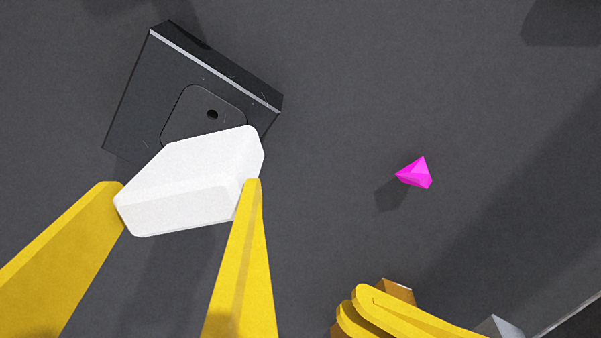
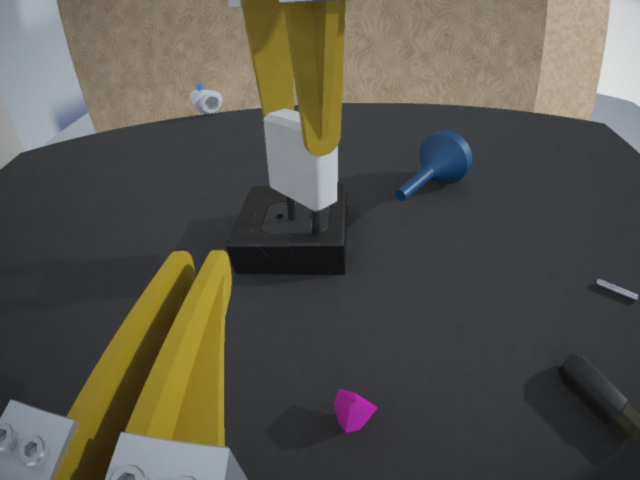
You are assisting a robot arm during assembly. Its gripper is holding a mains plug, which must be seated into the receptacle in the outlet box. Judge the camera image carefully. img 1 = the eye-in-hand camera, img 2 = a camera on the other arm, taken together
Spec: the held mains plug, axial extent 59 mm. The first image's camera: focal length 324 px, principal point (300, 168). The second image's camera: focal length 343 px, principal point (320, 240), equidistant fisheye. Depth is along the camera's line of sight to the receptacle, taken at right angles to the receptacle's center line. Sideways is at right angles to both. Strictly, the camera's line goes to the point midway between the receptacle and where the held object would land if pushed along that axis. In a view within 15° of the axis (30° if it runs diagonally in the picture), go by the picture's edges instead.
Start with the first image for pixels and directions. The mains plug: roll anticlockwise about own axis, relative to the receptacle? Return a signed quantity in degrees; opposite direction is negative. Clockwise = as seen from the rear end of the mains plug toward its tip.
-41
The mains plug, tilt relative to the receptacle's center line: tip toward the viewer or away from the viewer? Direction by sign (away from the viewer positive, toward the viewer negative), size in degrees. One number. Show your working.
If it were straight, the mains plug would be seen about 29° from end-on
It's seen about 26° from end-on
Its rear end leans 29 - 26 = 3° toward the viewer, so its tip points away from the viewer
So: +3
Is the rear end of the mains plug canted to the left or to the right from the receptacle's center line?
Left
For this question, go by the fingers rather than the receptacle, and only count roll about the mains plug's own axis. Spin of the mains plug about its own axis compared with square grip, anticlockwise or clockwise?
Anticlockwise
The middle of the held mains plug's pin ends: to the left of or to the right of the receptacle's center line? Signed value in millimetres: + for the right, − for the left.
+9.4
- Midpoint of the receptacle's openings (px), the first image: (202, 131)
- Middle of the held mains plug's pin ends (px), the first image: (226, 133)
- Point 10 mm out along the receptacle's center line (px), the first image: (196, 142)
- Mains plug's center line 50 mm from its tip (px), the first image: (188, 194)
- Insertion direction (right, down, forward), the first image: [0.01, -0.54, 0.84]
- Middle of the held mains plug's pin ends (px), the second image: (303, 225)
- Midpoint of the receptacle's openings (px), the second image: (296, 216)
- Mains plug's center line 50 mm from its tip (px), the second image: (299, 135)
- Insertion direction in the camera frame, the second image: [0.08, 0.75, 0.65]
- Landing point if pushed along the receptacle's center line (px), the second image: (304, 226)
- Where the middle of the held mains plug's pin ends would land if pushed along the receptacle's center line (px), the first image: (226, 132)
